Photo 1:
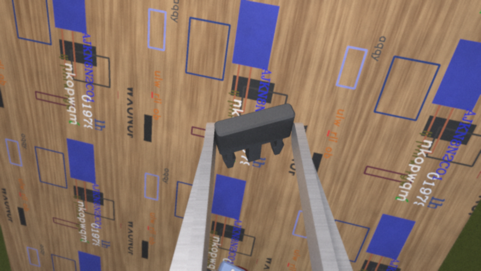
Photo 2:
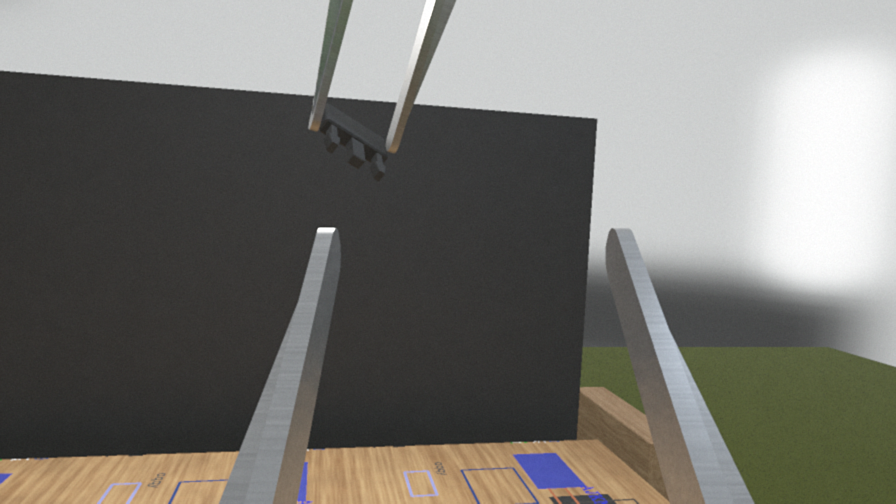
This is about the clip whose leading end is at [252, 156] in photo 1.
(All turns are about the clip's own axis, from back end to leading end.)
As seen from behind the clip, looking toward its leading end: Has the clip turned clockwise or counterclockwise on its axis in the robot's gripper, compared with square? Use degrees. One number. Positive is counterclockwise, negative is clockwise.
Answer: +17
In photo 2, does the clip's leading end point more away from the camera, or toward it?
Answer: toward
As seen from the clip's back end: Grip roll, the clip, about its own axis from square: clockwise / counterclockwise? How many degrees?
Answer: counterclockwise, 17°
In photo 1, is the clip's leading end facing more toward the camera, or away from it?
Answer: away
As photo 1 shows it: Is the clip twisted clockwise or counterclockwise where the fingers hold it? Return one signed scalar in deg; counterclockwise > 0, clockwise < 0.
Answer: +17
